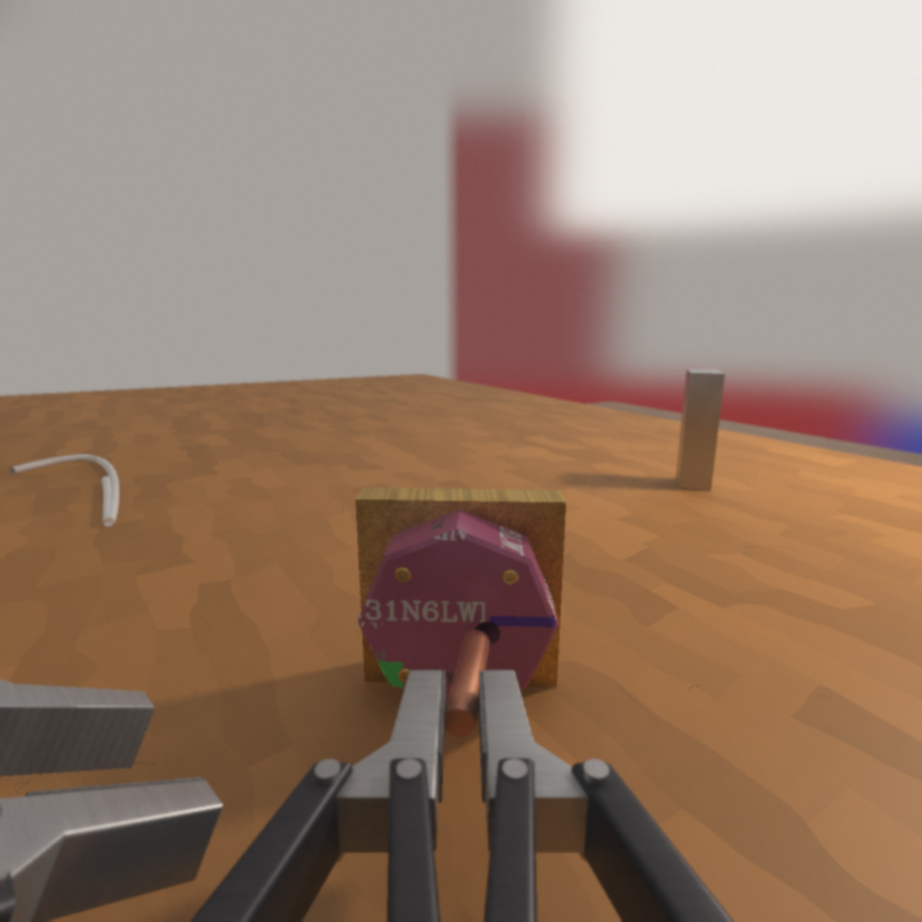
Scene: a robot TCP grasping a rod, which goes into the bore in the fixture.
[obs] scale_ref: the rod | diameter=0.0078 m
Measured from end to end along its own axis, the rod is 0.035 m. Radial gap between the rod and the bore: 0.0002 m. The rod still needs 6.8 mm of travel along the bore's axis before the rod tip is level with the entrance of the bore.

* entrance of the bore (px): [487, 633]
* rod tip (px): [476, 642]
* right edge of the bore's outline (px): [500, 633]
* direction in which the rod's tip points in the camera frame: [0.14, -0.24, 0.96]
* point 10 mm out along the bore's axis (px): [487, 651]
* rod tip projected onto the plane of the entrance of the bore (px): [477, 629]
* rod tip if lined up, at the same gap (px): [487, 645]
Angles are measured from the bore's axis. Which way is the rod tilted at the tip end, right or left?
Right
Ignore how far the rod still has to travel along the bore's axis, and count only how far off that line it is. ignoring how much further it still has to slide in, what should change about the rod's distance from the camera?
make it farther
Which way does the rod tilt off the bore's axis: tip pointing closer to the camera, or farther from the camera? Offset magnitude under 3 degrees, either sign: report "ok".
ok
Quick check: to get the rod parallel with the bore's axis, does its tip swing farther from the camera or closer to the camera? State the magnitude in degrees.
0.5 degrees closer
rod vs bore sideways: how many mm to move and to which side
3 mm, right
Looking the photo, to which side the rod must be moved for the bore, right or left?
Right
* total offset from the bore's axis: 3 mm
